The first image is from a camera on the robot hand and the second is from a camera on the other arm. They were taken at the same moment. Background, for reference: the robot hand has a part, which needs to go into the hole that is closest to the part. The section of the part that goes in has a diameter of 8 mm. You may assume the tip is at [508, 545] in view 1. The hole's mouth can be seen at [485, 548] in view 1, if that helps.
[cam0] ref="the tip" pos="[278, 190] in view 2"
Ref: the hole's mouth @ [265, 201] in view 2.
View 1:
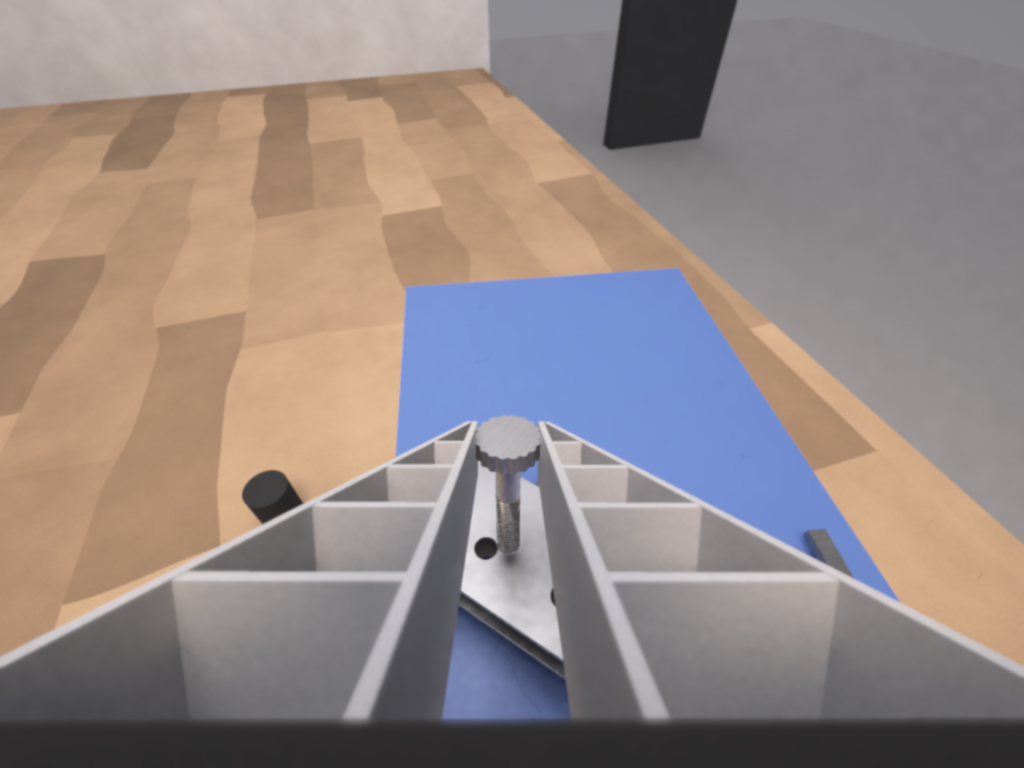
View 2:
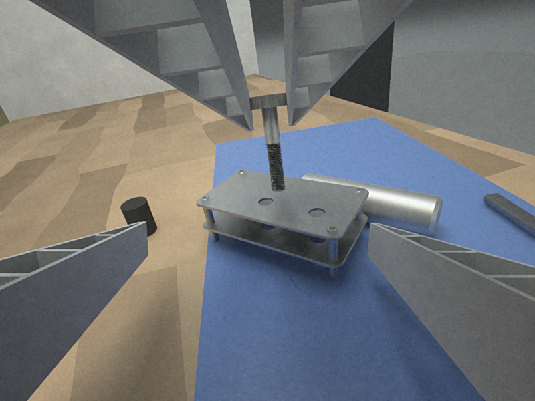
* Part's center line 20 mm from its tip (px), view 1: [508, 506]
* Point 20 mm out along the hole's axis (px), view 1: [483, 521]
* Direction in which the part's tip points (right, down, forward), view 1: [0.00, 0.83, 0.56]
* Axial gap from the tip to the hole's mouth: 7.8 mm
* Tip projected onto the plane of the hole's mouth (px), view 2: [280, 202]
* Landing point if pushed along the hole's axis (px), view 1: [508, 554]
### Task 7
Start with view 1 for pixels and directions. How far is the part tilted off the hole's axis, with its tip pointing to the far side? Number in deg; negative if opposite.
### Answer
-12
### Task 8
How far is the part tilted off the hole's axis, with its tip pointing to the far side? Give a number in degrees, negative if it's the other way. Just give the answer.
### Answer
-12
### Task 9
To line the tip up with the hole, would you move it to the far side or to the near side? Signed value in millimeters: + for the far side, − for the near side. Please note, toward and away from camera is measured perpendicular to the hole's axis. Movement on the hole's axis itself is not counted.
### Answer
3.1
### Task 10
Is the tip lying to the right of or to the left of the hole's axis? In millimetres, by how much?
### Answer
7.9 mm right
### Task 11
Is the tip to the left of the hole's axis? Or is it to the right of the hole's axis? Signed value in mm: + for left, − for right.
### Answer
-7.9
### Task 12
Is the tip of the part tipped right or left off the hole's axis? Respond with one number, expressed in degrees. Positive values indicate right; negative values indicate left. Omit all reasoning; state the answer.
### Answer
-1
